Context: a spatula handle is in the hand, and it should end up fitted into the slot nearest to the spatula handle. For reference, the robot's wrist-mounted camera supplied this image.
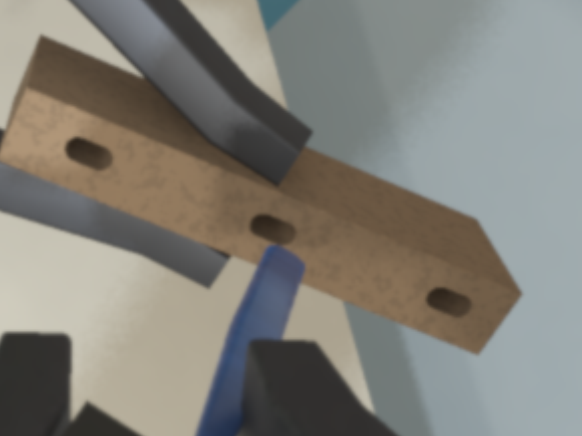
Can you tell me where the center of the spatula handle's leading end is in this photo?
(286, 255)
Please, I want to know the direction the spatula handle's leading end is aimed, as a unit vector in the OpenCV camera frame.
[0.30, -0.30, 0.91]
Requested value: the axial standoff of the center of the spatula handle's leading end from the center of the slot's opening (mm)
11.2
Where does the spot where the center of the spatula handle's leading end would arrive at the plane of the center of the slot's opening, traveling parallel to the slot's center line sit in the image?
(280, 230)
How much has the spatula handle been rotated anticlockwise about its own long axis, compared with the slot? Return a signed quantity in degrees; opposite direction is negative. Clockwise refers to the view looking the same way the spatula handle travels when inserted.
-4.0
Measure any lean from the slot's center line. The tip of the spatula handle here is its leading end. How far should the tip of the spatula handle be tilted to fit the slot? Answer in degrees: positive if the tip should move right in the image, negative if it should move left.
-8.5°
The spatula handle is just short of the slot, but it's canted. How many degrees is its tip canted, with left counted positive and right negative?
-8.5°
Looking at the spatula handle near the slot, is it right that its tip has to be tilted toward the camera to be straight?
Yes
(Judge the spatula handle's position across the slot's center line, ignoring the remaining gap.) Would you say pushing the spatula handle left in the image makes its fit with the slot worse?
No
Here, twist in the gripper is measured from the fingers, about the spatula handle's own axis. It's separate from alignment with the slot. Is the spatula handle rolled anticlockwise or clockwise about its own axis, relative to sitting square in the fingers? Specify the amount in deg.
27.0° clockwise
